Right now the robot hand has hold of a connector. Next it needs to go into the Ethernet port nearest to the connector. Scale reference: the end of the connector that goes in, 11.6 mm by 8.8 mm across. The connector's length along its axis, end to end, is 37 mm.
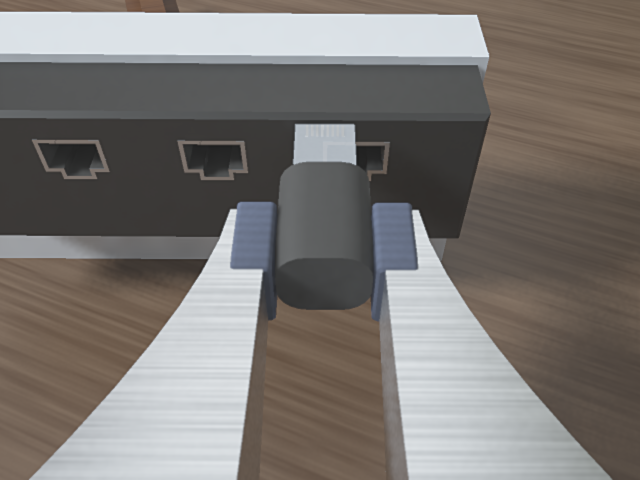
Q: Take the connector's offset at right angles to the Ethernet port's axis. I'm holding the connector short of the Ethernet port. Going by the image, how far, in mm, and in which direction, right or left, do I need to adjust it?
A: 6.3 mm, right
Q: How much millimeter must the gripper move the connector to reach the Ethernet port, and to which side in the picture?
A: 6.3 mm to the right
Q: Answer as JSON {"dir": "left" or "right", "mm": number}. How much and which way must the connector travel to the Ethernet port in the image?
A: {"dir": "right", "mm": 6.3}
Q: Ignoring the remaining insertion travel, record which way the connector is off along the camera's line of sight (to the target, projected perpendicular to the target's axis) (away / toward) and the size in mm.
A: Toward, 8.5 mm
